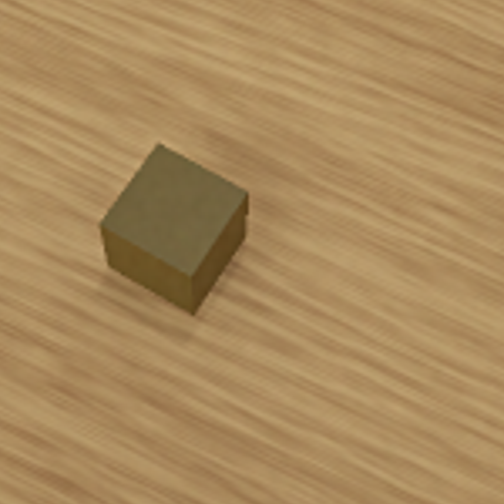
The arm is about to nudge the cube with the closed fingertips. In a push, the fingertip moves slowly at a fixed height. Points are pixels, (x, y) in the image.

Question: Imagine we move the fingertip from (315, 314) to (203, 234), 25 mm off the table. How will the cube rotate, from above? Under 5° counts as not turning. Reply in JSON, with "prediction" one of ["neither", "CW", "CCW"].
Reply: {"prediction": "neither"}
